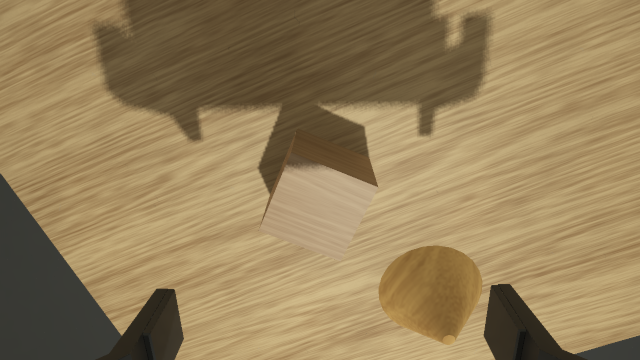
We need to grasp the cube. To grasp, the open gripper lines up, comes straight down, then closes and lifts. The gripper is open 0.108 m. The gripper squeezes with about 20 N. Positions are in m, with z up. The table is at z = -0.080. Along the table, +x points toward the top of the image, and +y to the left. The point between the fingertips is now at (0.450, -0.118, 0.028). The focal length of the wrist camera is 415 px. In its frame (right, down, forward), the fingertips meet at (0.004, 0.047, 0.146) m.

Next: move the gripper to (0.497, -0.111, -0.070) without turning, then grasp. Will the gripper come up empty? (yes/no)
yes

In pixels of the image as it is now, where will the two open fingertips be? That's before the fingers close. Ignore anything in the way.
(215, 121) and (419, 116)

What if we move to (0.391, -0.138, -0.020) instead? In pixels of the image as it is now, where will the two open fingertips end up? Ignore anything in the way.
(262, 346) and (474, 344)

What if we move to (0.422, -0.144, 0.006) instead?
(265, 336) and (521, 333)
